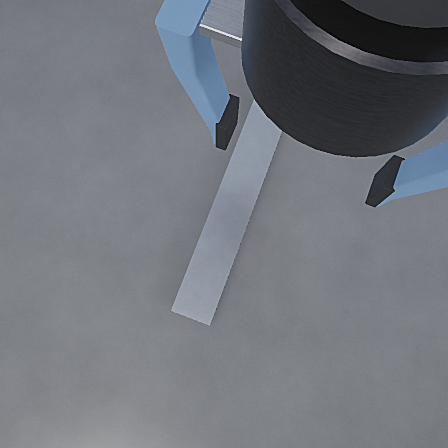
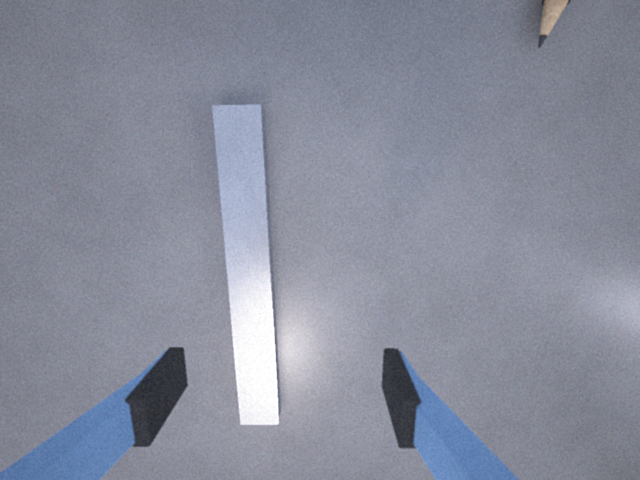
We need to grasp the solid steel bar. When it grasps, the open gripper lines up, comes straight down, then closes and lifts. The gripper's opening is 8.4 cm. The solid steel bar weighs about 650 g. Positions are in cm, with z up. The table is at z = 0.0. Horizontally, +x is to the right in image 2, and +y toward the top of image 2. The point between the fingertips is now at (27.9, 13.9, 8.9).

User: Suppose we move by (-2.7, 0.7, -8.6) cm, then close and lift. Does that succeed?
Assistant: Yes

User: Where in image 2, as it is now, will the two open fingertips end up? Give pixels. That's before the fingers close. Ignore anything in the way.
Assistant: (199, 280) and (319, 281)
